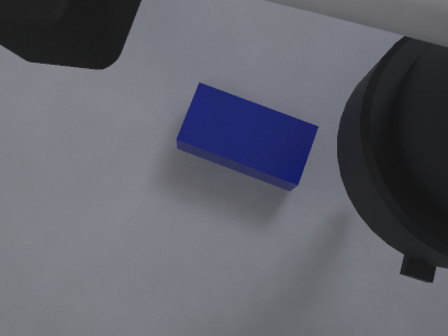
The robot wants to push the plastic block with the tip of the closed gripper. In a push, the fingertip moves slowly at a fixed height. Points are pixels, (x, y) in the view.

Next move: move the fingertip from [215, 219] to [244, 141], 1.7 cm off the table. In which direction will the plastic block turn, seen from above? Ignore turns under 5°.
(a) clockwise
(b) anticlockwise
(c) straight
c

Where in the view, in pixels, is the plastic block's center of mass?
[245, 137]

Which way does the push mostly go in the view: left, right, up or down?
up
